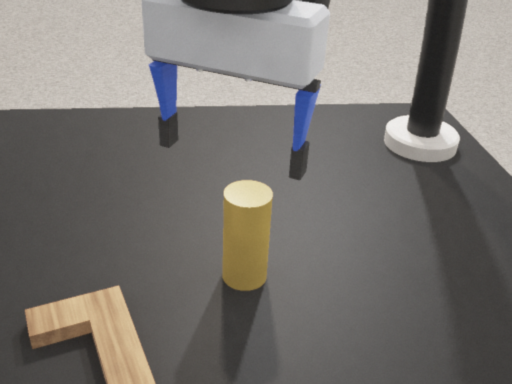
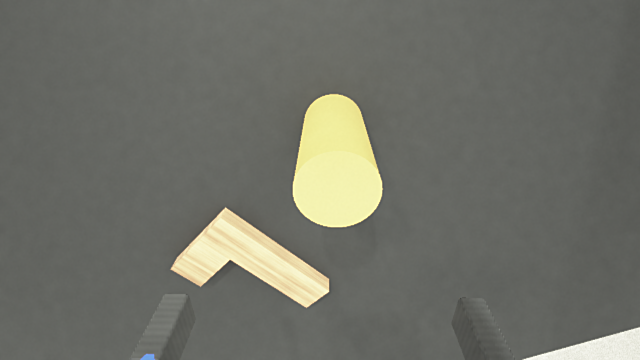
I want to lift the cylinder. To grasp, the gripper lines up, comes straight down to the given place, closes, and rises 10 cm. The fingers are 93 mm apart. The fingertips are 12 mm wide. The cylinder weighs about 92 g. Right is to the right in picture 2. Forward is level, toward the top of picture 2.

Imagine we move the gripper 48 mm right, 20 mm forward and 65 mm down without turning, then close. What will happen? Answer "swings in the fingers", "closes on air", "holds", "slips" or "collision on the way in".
collision on the way in

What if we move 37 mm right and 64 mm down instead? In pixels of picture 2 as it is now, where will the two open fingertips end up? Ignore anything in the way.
(305, 206) and (481, 208)

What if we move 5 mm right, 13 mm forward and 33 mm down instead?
(226, 222) and (445, 224)
